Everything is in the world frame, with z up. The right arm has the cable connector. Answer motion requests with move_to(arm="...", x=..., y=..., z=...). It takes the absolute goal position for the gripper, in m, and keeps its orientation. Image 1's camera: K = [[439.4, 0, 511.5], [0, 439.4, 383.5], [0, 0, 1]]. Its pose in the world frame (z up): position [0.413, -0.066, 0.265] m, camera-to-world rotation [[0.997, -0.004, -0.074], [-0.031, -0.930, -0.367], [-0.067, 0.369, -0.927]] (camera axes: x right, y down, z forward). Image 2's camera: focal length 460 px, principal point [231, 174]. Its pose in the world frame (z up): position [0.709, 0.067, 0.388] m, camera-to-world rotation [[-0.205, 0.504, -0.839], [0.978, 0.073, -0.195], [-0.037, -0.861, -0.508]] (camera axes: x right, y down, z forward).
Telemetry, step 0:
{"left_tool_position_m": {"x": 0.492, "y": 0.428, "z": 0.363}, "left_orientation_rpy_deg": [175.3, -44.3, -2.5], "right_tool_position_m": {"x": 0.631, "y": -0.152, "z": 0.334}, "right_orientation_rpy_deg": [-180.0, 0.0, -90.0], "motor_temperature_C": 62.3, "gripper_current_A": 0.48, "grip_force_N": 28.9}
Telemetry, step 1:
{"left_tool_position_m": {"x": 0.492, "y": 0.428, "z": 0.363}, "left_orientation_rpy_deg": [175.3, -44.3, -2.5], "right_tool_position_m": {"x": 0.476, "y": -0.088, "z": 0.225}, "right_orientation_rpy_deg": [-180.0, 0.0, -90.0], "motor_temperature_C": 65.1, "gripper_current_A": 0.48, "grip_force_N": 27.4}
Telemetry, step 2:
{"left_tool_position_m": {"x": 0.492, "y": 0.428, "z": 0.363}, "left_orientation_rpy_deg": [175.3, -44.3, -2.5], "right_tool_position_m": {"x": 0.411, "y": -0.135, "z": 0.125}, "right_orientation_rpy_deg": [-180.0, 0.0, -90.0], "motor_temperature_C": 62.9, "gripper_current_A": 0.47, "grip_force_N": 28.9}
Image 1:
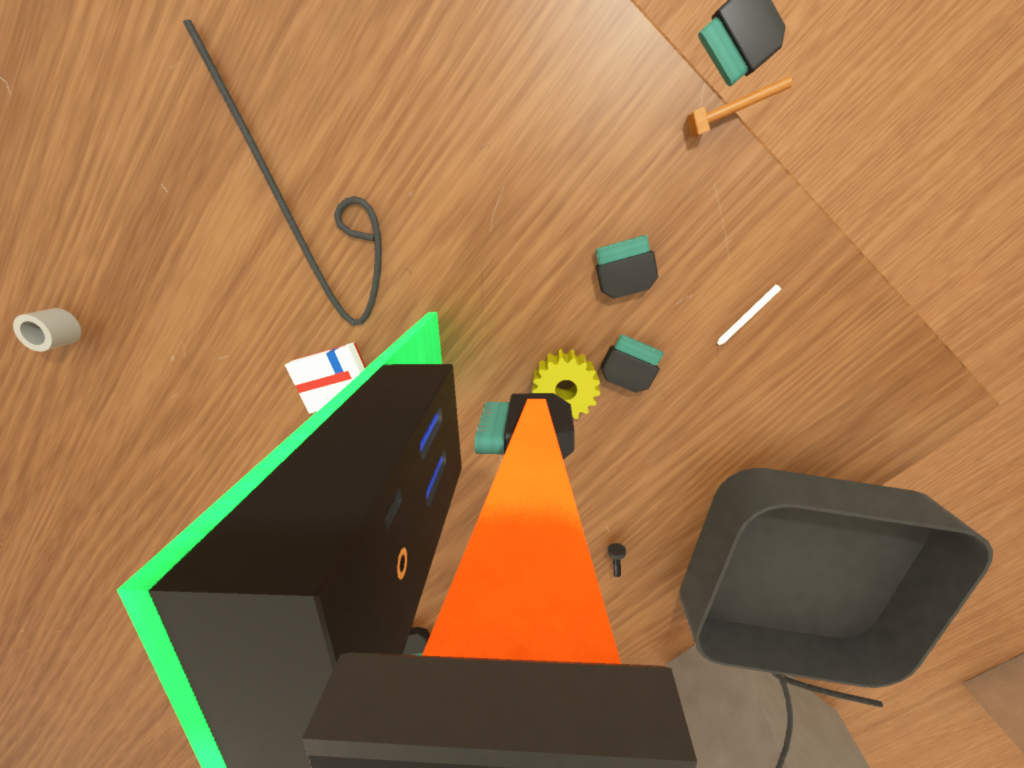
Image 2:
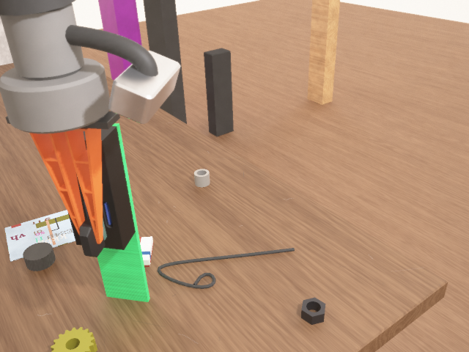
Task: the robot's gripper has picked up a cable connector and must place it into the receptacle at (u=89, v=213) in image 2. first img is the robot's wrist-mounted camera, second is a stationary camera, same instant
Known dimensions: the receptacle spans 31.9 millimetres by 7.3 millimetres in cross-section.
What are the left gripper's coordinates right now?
{"x": 0.492, "y": 0.428, "z": 0.363}
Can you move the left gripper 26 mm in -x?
move_to(arm="left", x=0.466, y=0.428, z=0.363)
